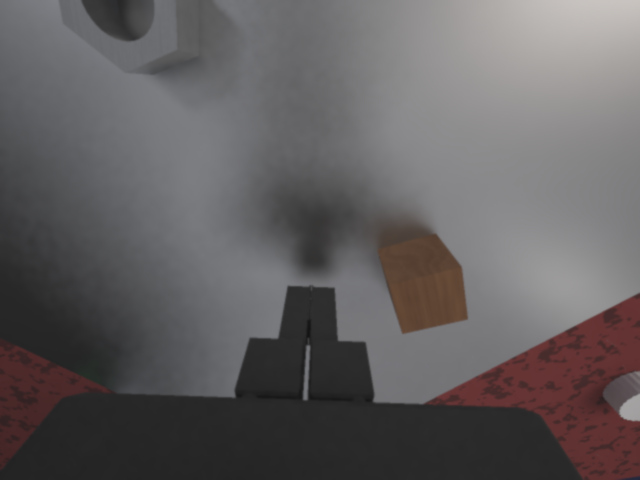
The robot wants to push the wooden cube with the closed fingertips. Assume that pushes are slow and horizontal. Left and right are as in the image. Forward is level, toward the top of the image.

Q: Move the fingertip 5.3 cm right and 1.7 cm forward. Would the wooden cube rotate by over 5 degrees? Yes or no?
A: Yes

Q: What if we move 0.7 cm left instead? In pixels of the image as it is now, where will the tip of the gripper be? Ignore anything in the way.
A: (297, 297)

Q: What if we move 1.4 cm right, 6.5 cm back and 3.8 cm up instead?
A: (335, 434)

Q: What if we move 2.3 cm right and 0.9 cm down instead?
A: (349, 287)
